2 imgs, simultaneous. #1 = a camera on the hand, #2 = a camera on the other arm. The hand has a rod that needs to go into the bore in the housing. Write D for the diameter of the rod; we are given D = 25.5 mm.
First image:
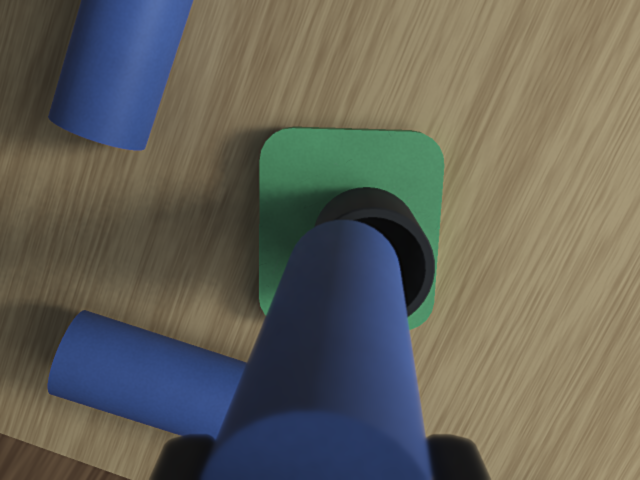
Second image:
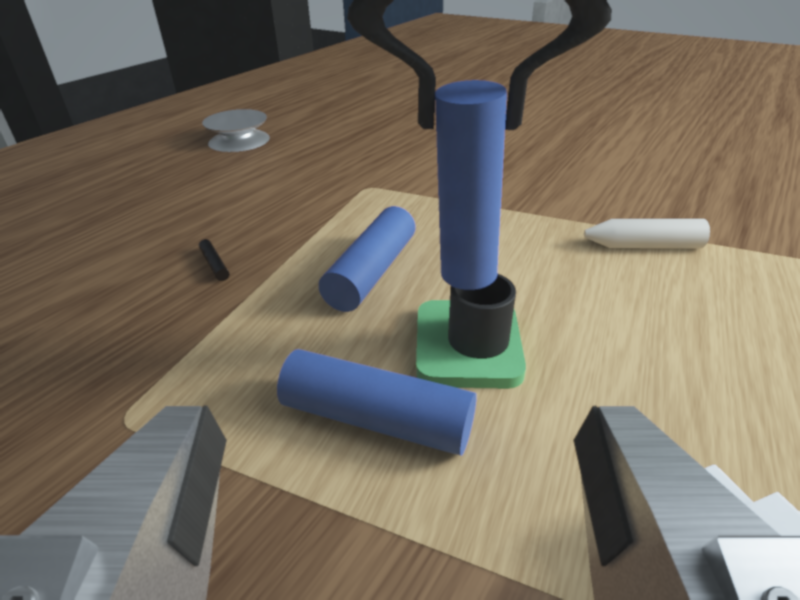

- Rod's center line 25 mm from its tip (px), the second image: (469, 224)
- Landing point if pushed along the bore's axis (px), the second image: (467, 286)
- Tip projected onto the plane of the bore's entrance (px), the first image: (342, 264)

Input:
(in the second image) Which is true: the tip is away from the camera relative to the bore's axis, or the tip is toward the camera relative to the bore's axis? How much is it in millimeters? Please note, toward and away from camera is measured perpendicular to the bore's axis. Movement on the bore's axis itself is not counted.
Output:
0 mm

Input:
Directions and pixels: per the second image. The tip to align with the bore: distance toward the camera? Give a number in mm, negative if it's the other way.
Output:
0
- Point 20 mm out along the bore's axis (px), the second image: (486, 251)
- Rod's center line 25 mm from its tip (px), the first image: (338, 316)
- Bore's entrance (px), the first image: (371, 269)
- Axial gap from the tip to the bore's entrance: 8 mm
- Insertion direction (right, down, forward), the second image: [0.02, 0.80, 0.60]

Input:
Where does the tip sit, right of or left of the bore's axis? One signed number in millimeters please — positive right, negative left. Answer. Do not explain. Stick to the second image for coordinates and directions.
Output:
-7

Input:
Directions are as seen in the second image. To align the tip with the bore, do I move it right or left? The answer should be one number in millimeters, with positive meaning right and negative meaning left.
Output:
7
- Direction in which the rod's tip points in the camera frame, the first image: [0.07, -0.27, 0.96]
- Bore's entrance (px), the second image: (483, 288)
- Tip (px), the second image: (468, 272)

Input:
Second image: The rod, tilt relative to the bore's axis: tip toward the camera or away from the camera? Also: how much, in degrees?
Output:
2° away
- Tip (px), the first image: (343, 274)

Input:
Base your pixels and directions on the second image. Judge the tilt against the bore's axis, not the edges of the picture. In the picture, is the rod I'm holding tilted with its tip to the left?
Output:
No

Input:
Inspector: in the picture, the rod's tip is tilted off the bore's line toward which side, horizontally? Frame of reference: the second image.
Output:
Right
